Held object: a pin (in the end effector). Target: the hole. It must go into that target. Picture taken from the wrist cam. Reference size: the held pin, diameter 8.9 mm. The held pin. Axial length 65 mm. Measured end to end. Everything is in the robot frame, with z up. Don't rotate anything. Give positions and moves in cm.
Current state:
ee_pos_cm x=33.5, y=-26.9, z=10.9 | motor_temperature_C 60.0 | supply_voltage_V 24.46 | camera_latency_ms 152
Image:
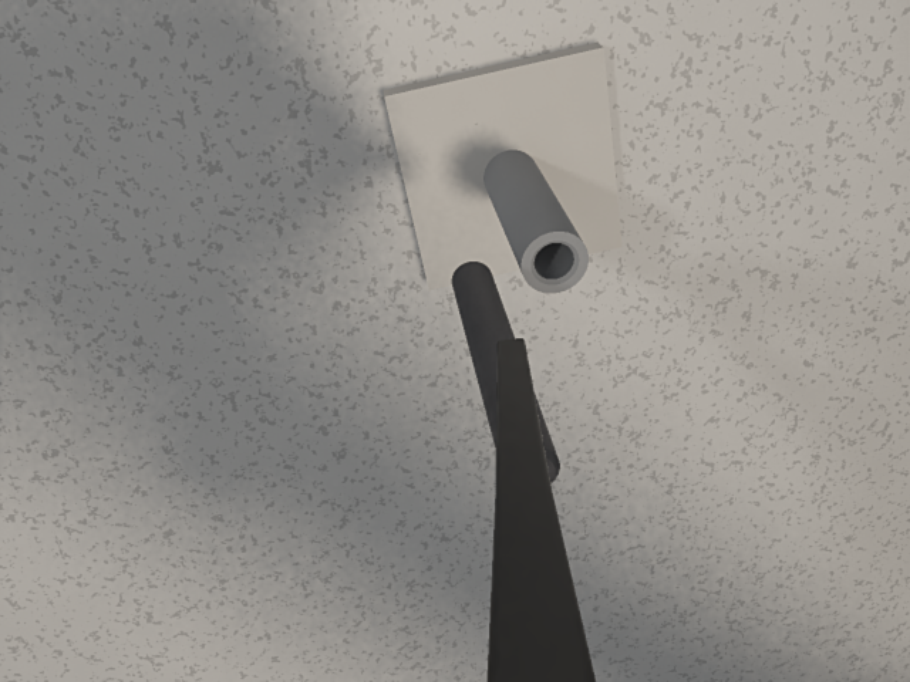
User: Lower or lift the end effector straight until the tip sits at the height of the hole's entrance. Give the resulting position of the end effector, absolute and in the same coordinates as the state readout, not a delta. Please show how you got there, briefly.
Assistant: Now at x=33.5, y=-26.9, z=10.9
Move by x=0.0, y=0.0, z=-0.6
x: 33.5 + 0.0 = 33.5
y: -26.9 + 0.0 = -26.9
z: 10.9 - 0.6 = 10.3
Answer: x=33.5, y=-26.9, z=10.3
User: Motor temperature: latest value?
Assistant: 60.0 C
